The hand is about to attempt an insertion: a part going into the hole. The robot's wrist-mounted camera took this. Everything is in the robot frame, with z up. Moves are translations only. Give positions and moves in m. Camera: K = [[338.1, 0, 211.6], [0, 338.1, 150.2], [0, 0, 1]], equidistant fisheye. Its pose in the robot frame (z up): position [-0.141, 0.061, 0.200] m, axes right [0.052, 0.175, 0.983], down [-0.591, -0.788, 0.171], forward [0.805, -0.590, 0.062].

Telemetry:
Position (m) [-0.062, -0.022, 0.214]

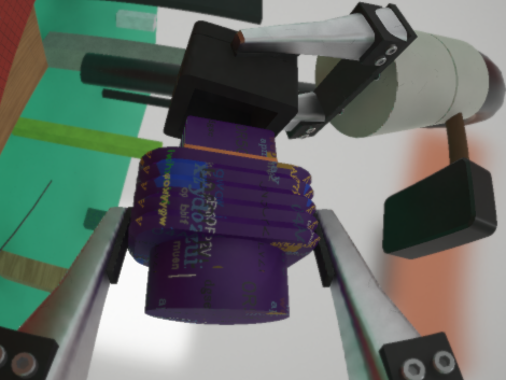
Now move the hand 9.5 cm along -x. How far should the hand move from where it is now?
[-0.095, 0.000, 0.000]
